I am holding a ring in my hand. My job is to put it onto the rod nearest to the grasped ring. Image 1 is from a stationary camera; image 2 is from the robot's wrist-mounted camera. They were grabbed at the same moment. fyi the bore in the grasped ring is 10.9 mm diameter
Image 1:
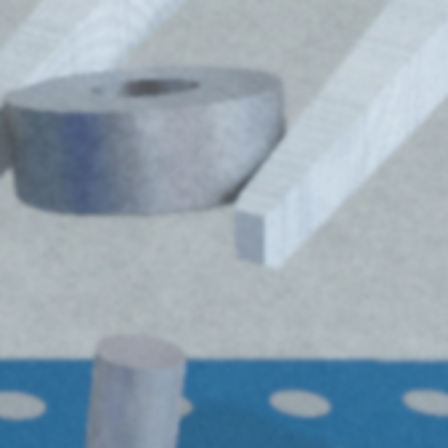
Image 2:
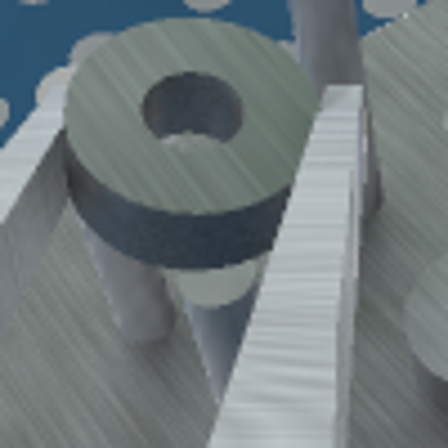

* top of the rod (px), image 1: [140, 351]
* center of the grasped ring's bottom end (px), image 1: [154, 187]
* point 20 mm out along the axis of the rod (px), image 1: [159, 169]
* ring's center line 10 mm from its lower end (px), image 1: [144, 87]
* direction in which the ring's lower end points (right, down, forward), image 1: [0.03, 0.93, 0.36]
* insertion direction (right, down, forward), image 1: [-0.17, 0.89, 0.43]
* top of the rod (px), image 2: [216, 274]
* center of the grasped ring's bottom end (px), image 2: [190, 170]
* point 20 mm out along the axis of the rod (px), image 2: [184, 161]
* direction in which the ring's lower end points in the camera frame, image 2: [-0.18, 0.71, 0.68]
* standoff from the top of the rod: 18 mm
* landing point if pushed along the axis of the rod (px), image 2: [218, 272]
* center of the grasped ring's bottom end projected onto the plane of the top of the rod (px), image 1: [136, 351]
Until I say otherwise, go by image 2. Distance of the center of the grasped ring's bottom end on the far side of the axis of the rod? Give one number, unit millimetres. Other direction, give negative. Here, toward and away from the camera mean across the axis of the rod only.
0
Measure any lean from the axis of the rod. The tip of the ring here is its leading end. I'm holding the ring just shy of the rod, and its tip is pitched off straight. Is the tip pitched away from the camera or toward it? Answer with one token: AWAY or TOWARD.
AWAY
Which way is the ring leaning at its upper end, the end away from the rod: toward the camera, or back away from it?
Toward the camera
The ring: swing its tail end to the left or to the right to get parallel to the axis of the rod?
left
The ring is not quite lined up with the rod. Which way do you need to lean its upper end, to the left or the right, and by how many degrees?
To the left, 11°
